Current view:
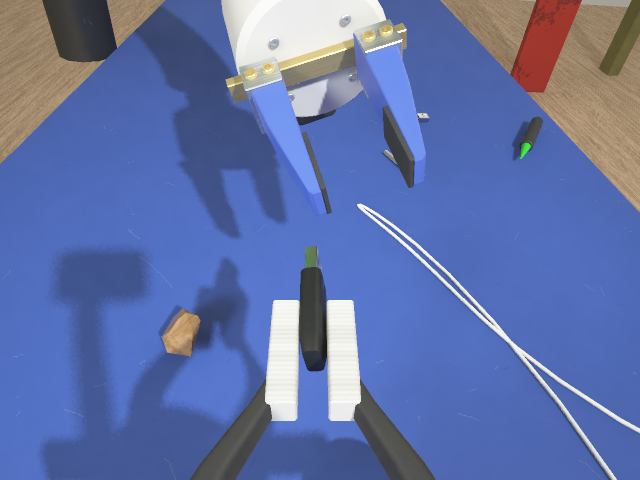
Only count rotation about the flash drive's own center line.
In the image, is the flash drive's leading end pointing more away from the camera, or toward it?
away
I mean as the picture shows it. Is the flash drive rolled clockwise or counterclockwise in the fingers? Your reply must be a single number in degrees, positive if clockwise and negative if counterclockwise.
-10
